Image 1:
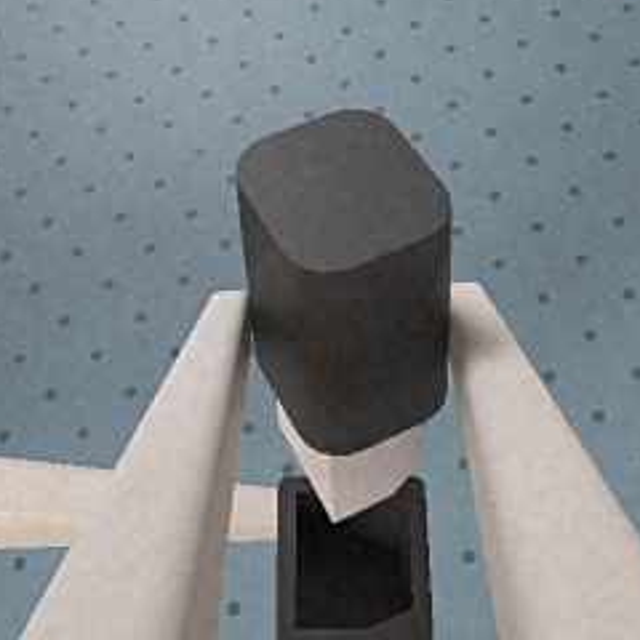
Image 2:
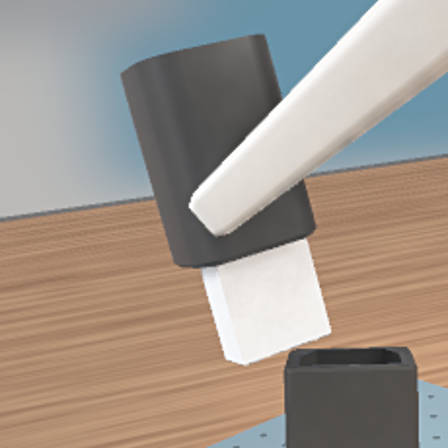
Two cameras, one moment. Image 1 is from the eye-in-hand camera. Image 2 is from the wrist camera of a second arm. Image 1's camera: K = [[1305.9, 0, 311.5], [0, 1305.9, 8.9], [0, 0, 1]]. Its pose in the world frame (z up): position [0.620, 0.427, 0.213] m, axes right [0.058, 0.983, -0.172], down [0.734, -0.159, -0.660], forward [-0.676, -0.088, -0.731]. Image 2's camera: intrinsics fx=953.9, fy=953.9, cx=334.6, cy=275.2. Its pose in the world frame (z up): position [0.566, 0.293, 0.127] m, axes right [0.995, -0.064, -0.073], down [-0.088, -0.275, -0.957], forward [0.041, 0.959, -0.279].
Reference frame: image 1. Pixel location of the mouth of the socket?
(353,559)
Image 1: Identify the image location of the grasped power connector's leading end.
(353,451)
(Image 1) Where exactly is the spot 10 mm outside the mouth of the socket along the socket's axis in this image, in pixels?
(357,525)
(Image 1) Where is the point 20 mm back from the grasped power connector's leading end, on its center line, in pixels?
(347,326)
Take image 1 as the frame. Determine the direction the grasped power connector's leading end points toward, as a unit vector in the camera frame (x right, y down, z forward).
[0.05, 0.79, 0.61]
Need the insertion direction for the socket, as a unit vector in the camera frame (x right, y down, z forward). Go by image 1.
[-0.02, 0.63, 0.77]
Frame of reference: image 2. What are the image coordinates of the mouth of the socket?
(350,356)
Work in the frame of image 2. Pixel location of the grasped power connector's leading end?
(272,346)
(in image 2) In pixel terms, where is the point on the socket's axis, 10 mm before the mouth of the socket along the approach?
(348,281)
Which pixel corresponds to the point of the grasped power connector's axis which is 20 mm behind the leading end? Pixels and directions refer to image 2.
(232,199)
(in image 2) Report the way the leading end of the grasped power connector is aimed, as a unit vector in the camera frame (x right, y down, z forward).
[0.25, 0.96, 0.15]
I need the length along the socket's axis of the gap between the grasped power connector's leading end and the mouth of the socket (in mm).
1.7
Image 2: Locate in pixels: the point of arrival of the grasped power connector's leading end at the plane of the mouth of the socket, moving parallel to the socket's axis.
(273,358)
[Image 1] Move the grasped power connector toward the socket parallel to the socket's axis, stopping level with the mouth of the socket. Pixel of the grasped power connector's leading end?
(353,457)
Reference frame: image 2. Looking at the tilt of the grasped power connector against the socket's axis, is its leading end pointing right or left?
right
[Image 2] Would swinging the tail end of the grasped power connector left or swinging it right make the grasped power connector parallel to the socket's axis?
right
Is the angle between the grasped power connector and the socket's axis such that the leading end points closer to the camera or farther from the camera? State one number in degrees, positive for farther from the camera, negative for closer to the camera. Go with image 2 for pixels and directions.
3
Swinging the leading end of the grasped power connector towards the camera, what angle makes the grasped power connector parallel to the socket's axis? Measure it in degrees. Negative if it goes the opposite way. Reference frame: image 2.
3
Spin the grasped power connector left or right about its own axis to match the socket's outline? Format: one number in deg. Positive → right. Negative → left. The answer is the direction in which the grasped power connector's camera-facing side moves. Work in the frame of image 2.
-27
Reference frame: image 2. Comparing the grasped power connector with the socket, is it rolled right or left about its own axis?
right
